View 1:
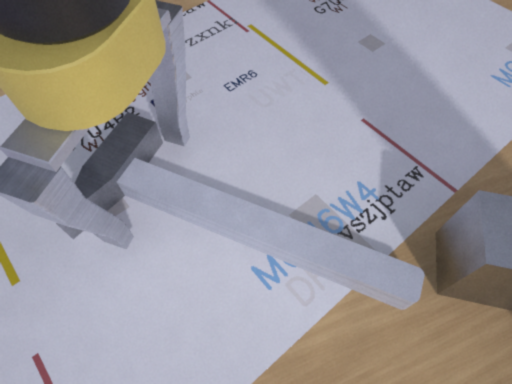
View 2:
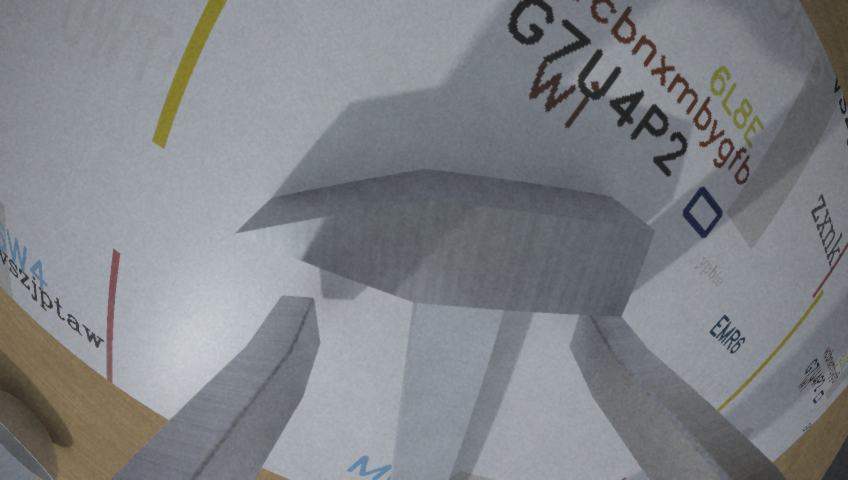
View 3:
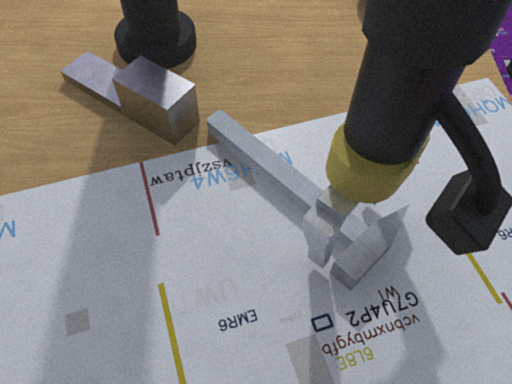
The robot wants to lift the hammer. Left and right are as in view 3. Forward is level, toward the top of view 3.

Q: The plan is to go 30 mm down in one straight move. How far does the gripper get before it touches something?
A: About 10 mm
